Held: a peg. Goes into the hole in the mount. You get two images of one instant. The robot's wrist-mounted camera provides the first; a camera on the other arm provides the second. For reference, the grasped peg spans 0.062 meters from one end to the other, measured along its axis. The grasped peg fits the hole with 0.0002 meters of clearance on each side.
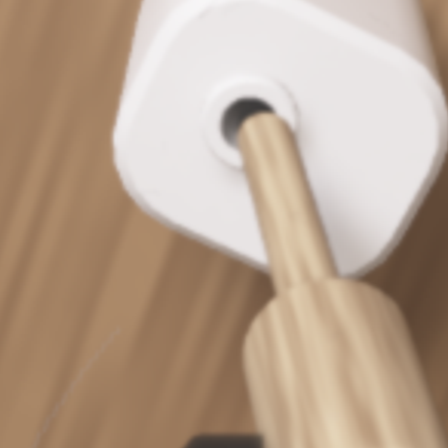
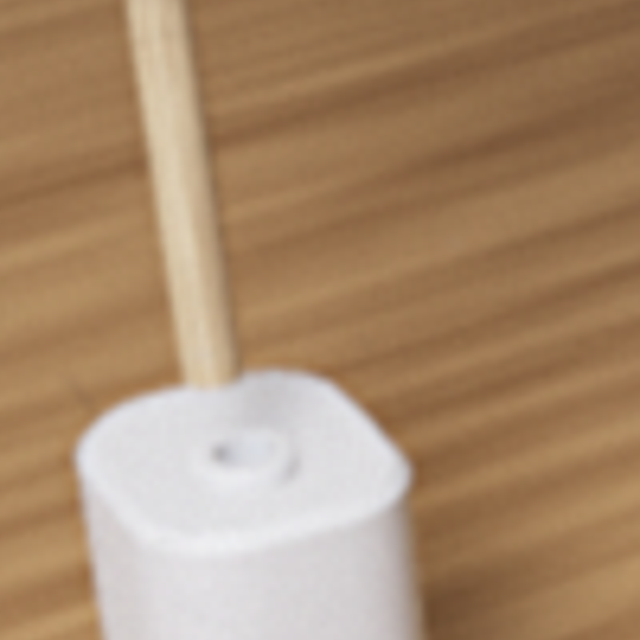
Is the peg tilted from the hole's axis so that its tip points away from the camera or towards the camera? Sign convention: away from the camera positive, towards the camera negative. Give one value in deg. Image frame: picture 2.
-9
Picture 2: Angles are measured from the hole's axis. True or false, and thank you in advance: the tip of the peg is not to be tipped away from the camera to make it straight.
False
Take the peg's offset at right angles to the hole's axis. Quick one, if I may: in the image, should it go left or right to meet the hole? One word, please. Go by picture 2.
right
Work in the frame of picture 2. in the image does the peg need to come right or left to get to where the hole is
right
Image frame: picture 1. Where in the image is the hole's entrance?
[249, 125]
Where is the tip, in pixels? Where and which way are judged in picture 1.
[265, 140]
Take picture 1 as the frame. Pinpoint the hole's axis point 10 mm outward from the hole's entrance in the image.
[248, 162]
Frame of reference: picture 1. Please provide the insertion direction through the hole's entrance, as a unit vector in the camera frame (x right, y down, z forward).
[-0.04, -0.48, 0.88]
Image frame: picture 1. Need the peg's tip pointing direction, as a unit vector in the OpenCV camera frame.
[-0.16, -0.55, 0.82]
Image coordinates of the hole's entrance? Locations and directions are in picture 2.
[244, 451]
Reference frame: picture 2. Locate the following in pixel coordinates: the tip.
[214, 379]
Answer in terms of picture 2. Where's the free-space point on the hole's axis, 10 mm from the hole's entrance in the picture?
[232, 350]
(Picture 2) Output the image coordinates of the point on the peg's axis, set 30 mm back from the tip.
[165, 44]
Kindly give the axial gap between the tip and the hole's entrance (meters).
0.0072 m
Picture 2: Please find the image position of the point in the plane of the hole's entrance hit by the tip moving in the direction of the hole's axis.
[223, 451]
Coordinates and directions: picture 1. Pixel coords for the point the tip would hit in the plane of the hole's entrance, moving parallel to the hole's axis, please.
[266, 114]
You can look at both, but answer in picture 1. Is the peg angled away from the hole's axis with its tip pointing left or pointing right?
left
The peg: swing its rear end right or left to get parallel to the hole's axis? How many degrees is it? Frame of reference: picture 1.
left, 7 degrees
